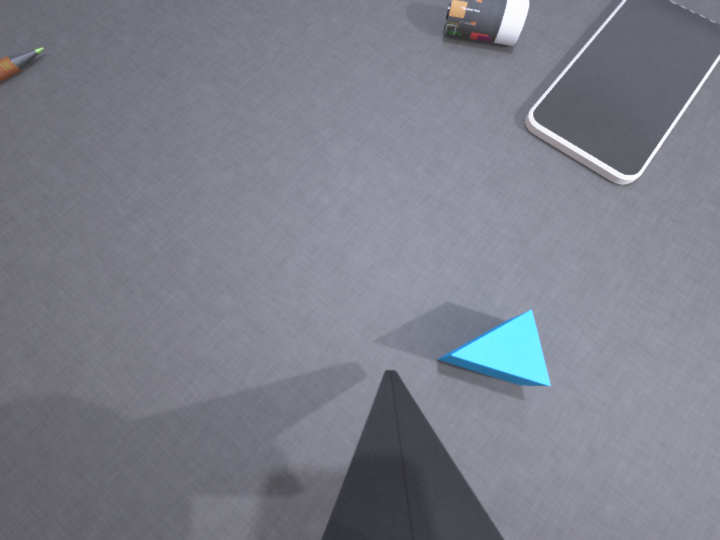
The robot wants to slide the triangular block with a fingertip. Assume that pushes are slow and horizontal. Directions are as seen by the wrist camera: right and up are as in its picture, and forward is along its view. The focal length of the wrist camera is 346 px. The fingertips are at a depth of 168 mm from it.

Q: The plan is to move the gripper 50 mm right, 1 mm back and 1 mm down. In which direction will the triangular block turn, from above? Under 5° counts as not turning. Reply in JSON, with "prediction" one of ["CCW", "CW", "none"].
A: {"prediction": "none"}
